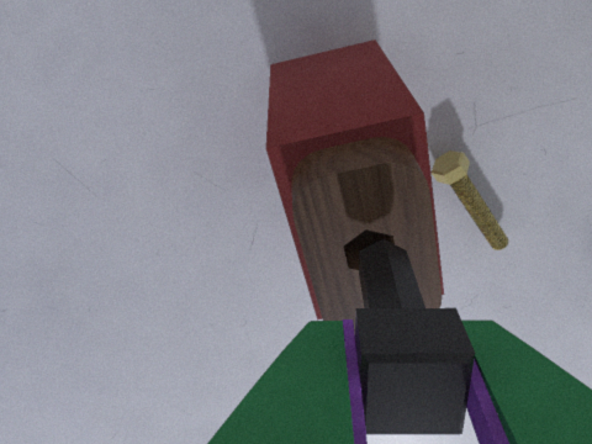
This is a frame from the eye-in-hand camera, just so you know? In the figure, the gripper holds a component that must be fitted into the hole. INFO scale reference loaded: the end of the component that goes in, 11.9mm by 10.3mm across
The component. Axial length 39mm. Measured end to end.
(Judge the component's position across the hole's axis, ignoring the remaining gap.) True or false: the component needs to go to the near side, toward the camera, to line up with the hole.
False
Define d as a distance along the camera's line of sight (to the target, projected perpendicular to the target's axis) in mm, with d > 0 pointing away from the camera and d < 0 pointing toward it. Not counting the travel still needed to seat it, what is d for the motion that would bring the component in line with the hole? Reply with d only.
1.2
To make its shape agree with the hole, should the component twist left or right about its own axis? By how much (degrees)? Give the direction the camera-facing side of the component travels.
12 degrees left
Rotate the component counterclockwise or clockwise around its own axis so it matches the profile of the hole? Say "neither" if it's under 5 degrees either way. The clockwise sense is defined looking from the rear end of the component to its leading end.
counterclockwise
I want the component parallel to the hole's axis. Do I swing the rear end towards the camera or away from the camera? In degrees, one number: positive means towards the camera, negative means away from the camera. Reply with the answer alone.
-7
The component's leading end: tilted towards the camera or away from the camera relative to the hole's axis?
away
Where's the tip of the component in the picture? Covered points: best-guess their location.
[382, 260]
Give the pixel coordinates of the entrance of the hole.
[370, 252]
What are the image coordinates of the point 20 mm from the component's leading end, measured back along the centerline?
[395, 318]
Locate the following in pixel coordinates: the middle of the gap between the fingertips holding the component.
[398, 331]
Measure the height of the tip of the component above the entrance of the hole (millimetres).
5.3
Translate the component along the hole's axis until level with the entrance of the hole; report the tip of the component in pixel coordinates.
[378, 246]
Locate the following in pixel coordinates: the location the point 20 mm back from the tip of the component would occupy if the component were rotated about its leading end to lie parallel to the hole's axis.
[401, 328]
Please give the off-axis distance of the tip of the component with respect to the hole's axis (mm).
2.4
